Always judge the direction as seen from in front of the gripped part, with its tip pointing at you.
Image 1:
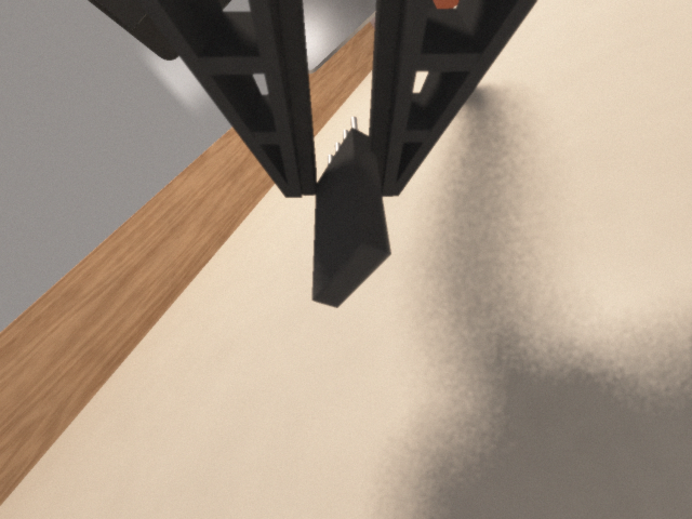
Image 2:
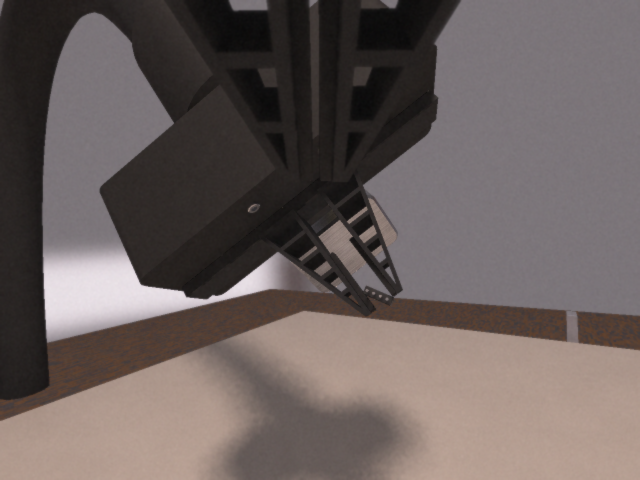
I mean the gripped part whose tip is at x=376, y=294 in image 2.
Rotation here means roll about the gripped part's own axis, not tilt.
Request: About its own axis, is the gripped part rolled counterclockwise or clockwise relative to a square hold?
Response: counterclockwise
